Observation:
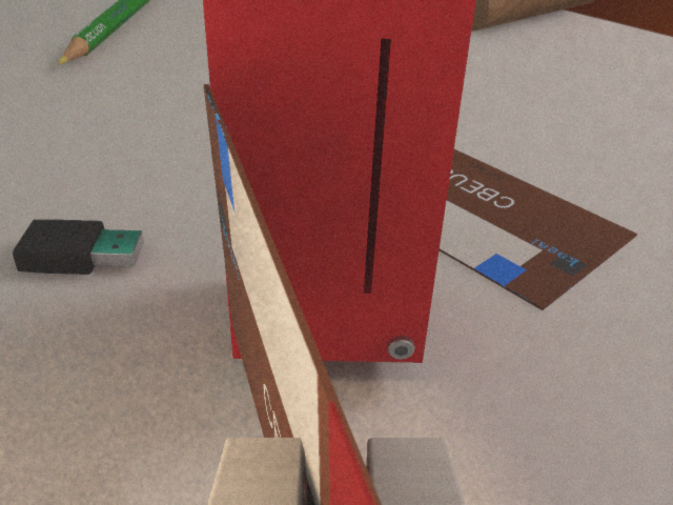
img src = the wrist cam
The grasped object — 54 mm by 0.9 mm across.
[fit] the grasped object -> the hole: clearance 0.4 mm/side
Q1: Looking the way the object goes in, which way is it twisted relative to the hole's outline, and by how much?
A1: Counterclockwise, 1.7°

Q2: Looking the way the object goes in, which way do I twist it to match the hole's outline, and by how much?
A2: Clockwise, 1.7°

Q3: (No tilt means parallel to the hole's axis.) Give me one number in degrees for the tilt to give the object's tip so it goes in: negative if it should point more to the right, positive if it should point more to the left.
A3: -17.3°

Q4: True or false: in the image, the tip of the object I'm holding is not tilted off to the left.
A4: False

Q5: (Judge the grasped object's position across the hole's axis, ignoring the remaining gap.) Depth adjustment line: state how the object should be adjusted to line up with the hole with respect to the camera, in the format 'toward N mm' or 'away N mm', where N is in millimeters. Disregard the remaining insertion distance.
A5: toward 9.4 mm

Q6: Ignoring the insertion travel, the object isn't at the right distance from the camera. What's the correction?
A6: Bring it closer to the camera.

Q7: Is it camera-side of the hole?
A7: No.

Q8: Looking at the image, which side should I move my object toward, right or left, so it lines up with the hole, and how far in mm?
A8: Right, 28.4 mm

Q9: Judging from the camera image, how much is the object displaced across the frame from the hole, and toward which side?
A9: 28.4 mm toward the left

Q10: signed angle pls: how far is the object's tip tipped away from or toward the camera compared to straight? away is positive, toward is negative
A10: +2.3°

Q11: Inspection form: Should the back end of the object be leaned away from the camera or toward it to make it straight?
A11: The back end should be leaned 2.3° away from the camera.

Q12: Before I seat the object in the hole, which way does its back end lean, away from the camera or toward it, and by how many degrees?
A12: Toward the camera, by 2.3 degrees.
